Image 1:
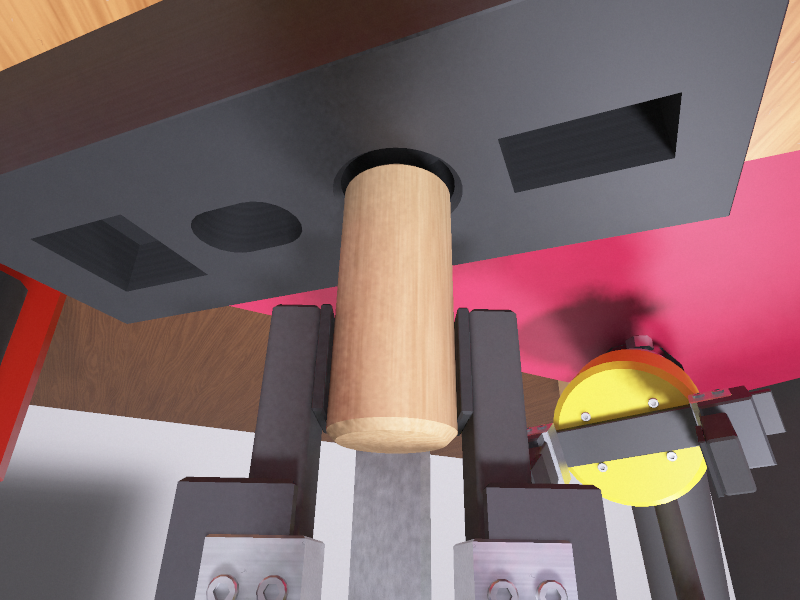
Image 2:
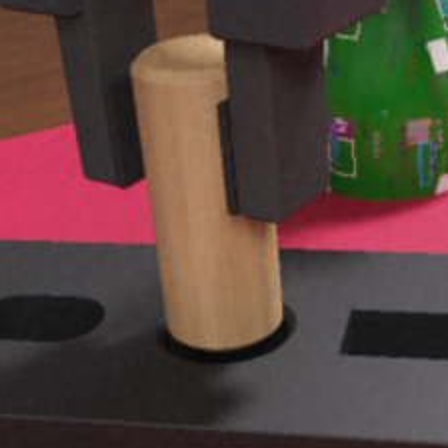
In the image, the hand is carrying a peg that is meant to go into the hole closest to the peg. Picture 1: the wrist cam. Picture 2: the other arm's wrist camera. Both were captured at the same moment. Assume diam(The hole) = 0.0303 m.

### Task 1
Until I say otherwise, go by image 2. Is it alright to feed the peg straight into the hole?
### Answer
Yes. It's lined up and straight, so slide it straight in.
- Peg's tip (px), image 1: (397, 194)
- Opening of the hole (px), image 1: (397, 193)
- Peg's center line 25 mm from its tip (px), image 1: (395, 276)
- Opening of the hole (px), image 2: (225, 326)
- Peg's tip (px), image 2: (225, 325)
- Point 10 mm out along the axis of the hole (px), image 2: (221, 289)
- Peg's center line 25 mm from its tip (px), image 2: (215, 230)
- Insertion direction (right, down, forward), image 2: [0.06, 0.80, 0.60]
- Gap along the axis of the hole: 0.1 mm
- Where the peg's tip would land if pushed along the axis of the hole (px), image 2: (225, 326)
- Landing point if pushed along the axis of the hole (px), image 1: (397, 193)
